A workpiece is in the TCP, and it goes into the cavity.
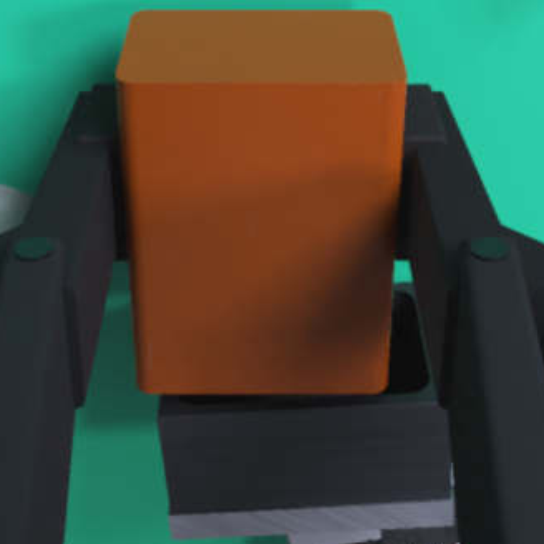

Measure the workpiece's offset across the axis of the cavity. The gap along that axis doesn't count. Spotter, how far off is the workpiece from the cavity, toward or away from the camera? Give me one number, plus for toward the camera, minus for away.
+3 mm
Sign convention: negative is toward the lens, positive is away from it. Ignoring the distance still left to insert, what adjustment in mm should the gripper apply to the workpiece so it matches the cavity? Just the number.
3
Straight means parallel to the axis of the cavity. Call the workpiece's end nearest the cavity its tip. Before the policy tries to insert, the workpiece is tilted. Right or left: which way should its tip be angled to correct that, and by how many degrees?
Right, 4 degrees
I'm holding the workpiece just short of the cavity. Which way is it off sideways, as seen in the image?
Left.
